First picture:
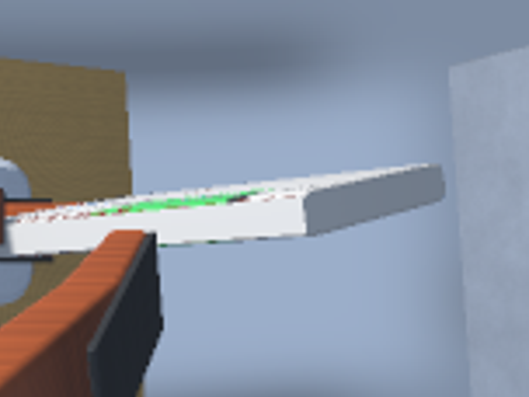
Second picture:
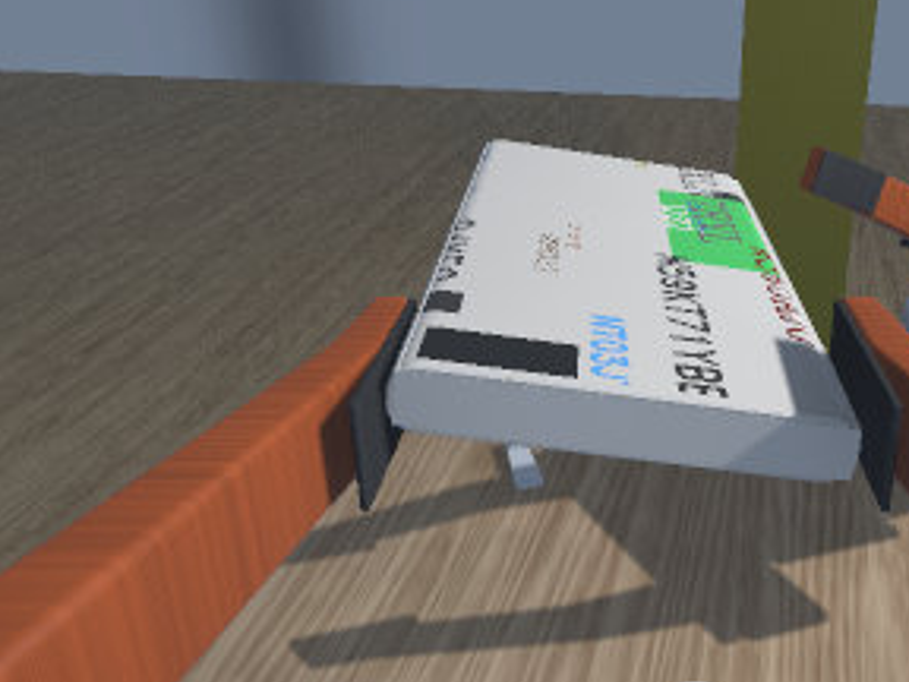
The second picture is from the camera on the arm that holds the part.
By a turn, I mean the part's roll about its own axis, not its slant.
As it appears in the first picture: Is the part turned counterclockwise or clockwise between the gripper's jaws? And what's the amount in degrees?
counterclockwise, 9°
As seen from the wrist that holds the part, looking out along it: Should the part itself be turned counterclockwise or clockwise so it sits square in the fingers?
counterclockwise
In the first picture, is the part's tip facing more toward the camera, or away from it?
toward
